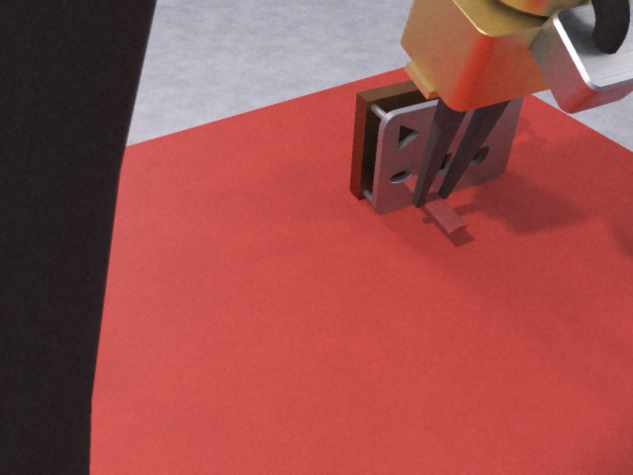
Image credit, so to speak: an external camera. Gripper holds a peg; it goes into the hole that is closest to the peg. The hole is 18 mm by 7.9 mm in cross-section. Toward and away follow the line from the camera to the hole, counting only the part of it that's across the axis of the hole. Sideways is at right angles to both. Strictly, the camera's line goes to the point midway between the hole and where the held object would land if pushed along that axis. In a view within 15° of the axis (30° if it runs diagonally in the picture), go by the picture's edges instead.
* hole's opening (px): (401, 176)
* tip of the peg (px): (412, 178)
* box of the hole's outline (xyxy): [390, 171, 411, 182]
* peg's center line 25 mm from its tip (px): (434, 203)
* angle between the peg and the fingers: 85°
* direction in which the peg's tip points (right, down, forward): [-0.52, -0.69, 0.50]
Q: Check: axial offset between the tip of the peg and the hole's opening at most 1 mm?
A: no
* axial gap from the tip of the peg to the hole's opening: 0.5 cm
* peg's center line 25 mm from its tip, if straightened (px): (433, 198)
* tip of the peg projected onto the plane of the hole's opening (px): (407, 174)
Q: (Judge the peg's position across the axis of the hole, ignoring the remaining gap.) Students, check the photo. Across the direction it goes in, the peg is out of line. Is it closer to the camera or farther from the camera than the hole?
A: Farther
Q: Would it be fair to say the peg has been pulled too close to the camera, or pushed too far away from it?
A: pushed
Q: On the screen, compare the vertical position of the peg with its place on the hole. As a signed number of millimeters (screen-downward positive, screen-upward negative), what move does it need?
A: +4 mm
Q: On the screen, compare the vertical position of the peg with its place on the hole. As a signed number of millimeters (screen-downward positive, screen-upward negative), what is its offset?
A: -4 mm
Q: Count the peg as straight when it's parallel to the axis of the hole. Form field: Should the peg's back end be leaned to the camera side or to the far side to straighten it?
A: The back end should be leaned 12° to the camera side.
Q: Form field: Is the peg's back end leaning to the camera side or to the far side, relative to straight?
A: The back end leans 12° to the far side.
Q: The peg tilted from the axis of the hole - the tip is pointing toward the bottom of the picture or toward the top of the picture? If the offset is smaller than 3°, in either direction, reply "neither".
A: up
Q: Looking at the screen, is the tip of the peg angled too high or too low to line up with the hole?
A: Too high
